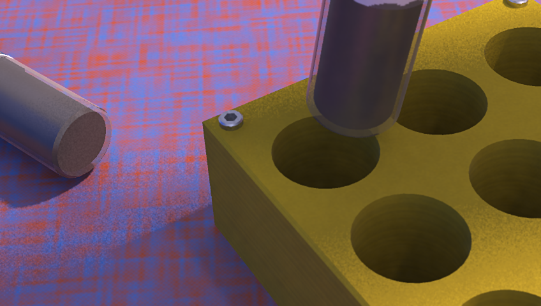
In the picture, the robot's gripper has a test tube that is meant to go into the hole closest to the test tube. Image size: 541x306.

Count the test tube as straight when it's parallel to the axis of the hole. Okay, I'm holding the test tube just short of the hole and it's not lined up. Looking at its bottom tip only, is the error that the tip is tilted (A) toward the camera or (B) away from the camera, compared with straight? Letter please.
B

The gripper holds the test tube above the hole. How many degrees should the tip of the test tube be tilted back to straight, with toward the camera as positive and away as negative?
+7.6°

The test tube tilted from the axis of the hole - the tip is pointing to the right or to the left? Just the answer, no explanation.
left

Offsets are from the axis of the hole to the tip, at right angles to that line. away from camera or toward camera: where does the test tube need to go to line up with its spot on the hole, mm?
toward camera, 5.3 mm

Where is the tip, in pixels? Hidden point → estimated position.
(352, 103)

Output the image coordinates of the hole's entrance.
(325, 150)

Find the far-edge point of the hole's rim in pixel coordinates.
(326, 115)

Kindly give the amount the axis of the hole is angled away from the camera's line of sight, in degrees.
47.3

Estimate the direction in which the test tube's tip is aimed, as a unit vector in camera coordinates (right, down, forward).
[-0.09, 0.64, 0.77]

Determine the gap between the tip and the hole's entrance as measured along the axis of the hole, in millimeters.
10.3

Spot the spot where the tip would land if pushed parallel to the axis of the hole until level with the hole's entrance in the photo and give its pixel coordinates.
(352, 136)

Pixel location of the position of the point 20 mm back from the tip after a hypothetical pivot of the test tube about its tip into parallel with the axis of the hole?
(353, 35)
